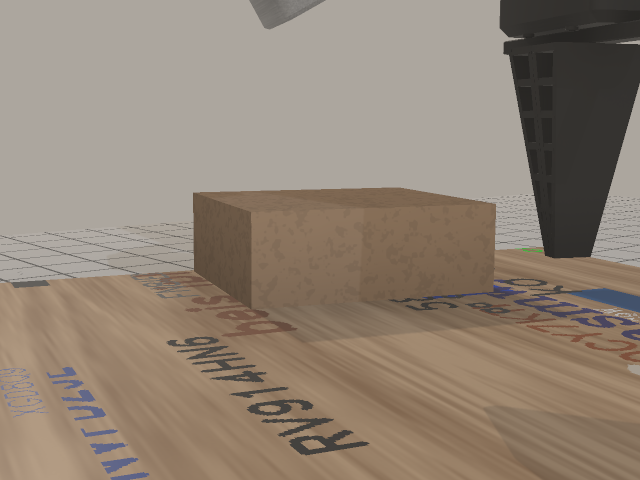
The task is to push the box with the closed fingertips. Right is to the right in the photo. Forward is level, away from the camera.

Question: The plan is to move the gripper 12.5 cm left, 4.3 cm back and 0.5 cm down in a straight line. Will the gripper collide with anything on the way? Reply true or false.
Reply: true
